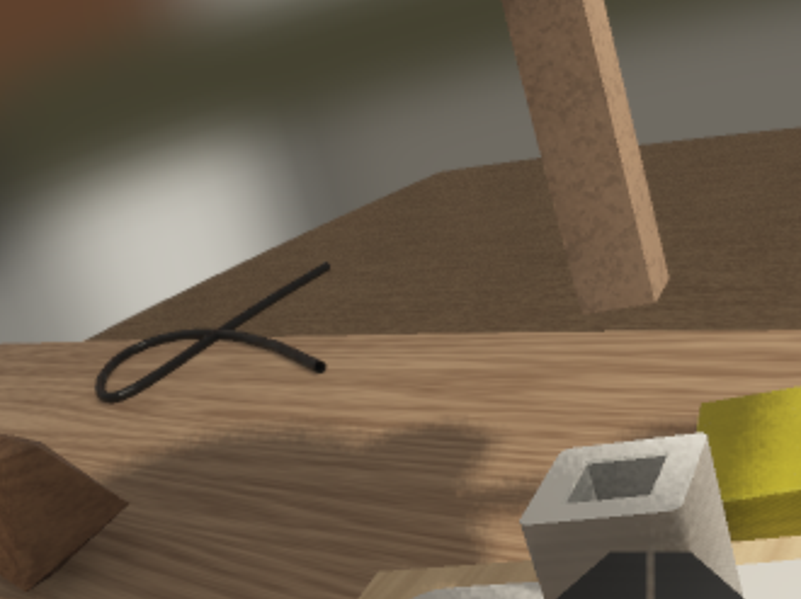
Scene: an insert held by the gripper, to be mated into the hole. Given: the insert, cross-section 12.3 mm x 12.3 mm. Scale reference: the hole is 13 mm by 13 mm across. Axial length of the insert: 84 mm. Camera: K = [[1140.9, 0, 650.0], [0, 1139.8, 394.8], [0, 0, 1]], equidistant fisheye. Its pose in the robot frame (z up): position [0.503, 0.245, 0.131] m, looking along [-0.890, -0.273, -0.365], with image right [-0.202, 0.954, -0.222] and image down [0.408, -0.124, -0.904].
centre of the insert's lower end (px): [626, 296]
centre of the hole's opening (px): [616, 477]
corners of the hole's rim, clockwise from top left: [586, 461], [666, 452], [648, 493], [564, 502]
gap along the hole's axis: 0.020 m
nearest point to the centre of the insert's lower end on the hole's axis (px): [584, 356]
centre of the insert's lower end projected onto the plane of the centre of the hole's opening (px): [652, 404]
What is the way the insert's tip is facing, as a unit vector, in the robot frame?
[0.00, 0.00, -1.00]
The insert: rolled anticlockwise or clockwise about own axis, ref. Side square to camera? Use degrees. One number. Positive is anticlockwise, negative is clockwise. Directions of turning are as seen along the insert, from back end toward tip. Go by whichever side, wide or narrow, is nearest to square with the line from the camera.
-16.4
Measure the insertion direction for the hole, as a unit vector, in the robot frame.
[0.00, 0.00, -1.00]
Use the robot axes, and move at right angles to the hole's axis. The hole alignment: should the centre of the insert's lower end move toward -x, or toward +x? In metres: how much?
+x, 0.026 m
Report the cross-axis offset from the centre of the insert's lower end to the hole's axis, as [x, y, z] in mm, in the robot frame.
[26.2, -0.3, 0.0]
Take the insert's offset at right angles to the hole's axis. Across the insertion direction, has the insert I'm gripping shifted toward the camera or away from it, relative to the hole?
It has shifted away from the camera.
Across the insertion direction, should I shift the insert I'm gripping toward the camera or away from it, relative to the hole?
I should shift it toward the camera.
